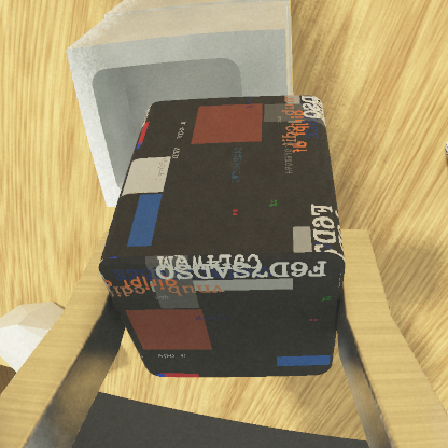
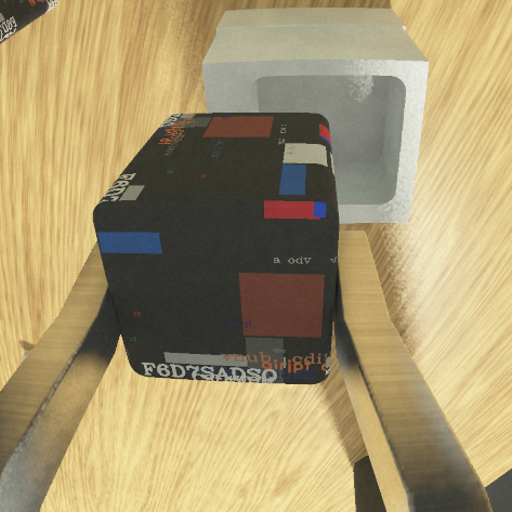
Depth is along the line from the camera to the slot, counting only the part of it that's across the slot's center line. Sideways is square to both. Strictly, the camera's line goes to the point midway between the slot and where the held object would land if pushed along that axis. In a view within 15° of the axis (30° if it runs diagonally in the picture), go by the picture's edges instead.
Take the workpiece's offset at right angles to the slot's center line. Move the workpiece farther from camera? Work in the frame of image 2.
No
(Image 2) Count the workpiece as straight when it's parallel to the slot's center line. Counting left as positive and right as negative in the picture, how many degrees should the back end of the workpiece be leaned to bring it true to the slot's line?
-2.0°
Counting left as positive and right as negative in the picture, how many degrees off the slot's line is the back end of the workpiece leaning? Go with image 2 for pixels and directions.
2.0°
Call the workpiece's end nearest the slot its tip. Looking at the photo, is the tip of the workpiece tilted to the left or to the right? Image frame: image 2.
To the right.
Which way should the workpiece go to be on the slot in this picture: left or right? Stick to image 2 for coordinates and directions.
right
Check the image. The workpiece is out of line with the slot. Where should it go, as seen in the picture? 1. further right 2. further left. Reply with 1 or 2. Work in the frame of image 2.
1
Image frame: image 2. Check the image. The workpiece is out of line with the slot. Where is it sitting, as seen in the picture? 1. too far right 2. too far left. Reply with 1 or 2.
2
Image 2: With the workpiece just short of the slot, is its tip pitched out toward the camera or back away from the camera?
Back away from the camera
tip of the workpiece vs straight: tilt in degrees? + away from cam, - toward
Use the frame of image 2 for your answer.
+7.6°
